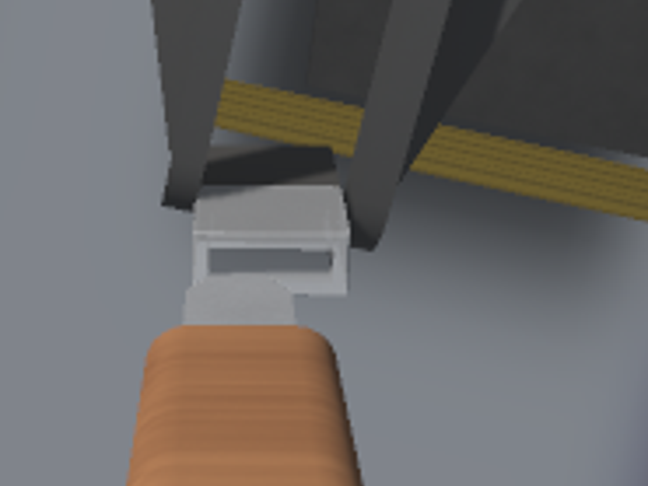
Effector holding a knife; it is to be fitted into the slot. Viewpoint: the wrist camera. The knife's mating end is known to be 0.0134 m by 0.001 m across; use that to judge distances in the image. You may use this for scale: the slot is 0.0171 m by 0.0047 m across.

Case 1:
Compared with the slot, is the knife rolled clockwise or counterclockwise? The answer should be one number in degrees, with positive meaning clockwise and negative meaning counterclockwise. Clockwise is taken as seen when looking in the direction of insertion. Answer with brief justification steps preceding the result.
Across its tip, its midline runs from (210, 276) to (265, 276)
Matched to the slot, that would run from (210, 276) to (265, 276)
So it's rolled about 0°
=> 0
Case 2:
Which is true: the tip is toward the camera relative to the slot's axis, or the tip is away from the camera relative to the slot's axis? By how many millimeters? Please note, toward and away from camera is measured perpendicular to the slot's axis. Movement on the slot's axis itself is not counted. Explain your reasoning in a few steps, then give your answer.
Tip at (238, 276), slot at (270, 265)
Gap along the axis ≈ 5.9 mm
Pushed straight in, it lands at (238, 262)
Its miss has a component of 3.4 px toward the camera
Scale that way ≈ 6.92 px/mm
Offset = 3.4 / 6.92 = 0.5 mm
=> toward, 0.5 mm
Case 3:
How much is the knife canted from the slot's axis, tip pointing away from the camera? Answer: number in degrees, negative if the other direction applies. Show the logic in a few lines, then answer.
Tip at (238, 276)
50 mm back along its center line: (241, 415)
If it were straight, that would be at (235, 435)
The difference has a component of 19.0 px toward the camera
At about 8.98 px/mm, that's 19.0 / 8.98 = 2.1 mm
Its back end leans asin(2.1 / 50) = 2° that way, so its tip points away from the camera
=> +2
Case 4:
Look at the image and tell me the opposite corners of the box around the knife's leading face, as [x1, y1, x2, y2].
[210, 274, 265, 278]
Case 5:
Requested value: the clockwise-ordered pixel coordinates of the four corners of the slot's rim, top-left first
(208, 248), (333, 249), (332, 282), (208, 280)
